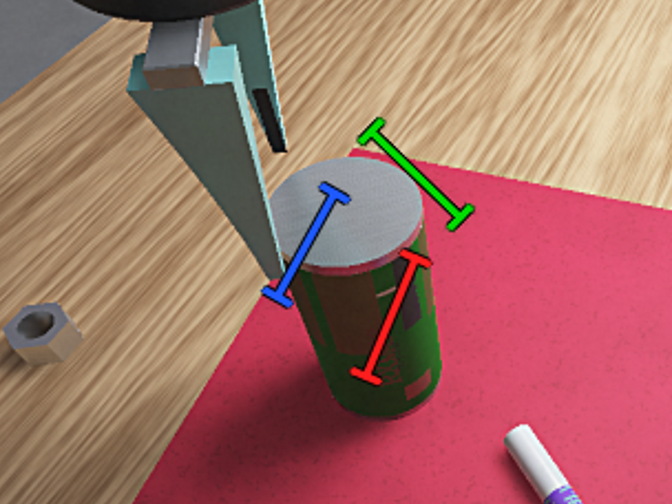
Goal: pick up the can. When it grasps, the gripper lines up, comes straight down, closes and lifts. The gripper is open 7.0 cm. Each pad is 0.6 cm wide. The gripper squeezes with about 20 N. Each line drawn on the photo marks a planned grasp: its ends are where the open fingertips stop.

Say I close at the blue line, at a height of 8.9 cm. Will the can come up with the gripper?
No
